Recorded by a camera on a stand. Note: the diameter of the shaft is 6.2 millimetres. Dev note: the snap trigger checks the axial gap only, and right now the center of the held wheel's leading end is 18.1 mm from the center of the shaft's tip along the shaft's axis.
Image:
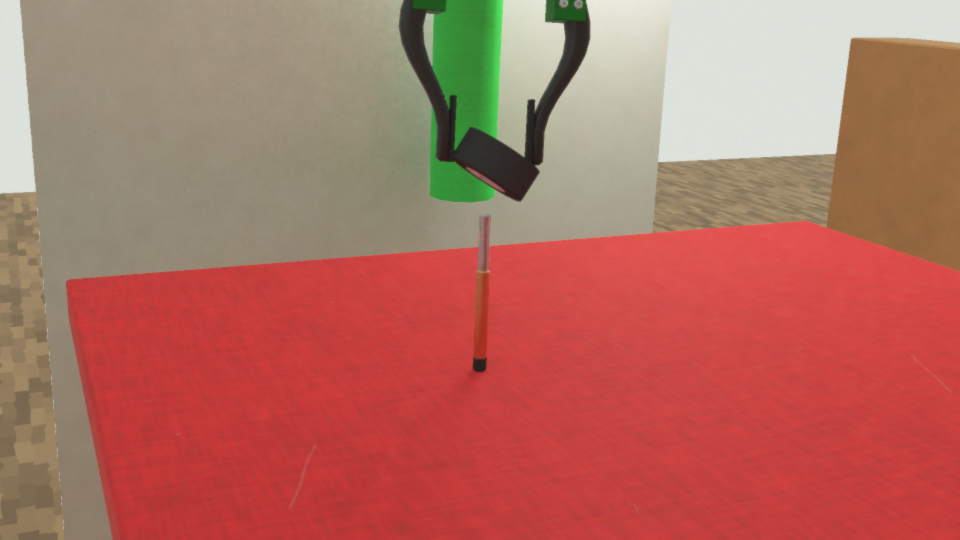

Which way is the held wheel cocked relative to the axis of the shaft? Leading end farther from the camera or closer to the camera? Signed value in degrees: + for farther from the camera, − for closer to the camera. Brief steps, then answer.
If it were straight, the held wheel would be seen about 79° from end-on
It's seen about 95° from end-on
Its back end leans 95 - 79 = 16° farther from the camera, so its leading end points closer to the camera
So: -16
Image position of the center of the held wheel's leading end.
(485, 179)
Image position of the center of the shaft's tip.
(485, 215)
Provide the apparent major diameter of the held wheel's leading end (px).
83
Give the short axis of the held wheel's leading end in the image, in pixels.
7
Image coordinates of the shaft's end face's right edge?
(491, 215)
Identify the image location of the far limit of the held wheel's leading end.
(480, 180)
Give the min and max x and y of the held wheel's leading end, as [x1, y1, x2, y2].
[450, 157, 520, 202]
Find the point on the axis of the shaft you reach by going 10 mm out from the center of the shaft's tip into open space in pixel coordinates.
(485, 196)
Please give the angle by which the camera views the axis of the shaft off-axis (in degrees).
77
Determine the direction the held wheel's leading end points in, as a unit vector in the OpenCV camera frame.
[-0.54, 0.84, -0.01]
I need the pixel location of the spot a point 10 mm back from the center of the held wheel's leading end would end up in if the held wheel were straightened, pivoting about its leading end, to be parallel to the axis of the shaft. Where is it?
(486, 161)
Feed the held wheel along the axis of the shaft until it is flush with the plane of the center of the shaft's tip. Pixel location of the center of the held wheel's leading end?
(484, 213)
